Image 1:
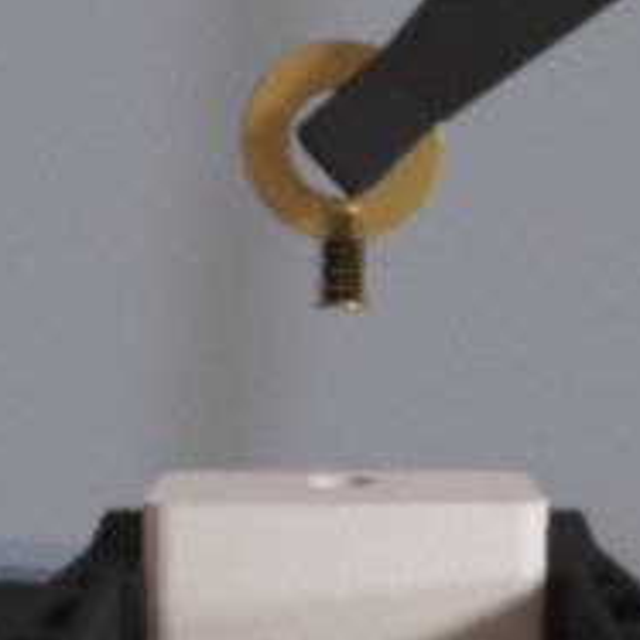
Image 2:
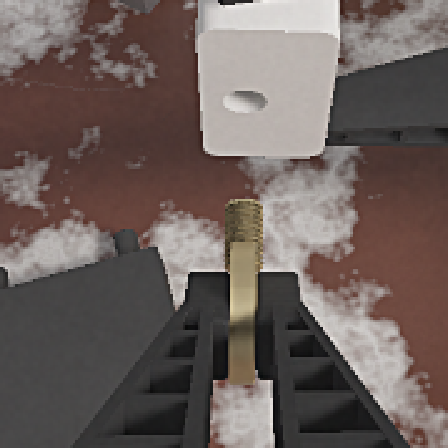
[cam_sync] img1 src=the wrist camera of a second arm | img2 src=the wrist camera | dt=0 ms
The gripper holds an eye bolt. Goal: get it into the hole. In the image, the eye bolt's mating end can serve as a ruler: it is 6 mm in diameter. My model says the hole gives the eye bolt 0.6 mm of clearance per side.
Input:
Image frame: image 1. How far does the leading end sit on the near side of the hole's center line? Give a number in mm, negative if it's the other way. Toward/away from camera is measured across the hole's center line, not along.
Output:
0.0
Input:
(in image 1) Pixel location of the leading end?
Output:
(342, 307)
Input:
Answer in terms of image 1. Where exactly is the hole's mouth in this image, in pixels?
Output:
(341, 481)
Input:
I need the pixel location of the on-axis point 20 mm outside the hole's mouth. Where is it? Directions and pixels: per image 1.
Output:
(342, 291)
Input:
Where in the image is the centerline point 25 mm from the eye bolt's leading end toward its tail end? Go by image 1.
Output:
(343, 62)
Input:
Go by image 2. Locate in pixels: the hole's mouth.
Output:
(245, 101)
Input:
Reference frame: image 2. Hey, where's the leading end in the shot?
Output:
(244, 206)
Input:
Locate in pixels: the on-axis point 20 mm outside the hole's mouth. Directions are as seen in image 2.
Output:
(244, 215)
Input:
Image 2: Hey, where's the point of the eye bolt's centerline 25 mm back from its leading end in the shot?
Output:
(242, 366)
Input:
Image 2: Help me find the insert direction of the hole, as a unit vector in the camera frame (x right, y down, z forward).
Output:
[-0.04, -0.90, 0.44]
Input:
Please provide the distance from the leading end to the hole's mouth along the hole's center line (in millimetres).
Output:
18.4 mm
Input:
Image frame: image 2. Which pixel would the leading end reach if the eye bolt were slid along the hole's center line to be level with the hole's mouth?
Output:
(245, 101)
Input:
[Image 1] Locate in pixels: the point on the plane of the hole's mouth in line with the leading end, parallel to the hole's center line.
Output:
(341, 481)
